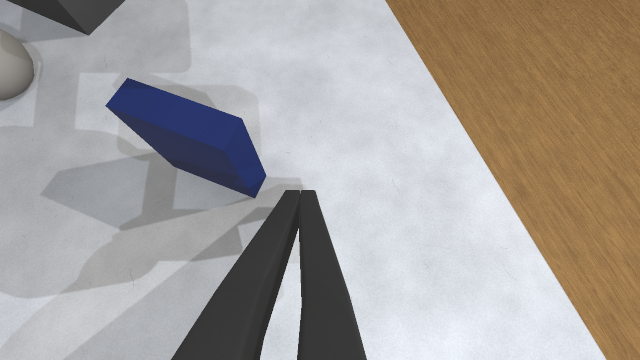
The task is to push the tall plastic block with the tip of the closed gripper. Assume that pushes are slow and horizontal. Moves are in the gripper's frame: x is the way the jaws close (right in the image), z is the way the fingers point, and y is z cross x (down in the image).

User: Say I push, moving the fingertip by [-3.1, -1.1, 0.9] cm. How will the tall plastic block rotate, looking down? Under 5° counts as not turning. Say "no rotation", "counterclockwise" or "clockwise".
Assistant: no rotation

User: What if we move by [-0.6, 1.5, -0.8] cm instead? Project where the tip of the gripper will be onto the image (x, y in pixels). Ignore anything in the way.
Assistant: [289, 235]

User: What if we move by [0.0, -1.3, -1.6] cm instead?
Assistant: [298, 193]

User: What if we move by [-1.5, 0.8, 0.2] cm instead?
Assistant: [274, 214]

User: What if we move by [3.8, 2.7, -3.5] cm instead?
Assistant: [376, 287]
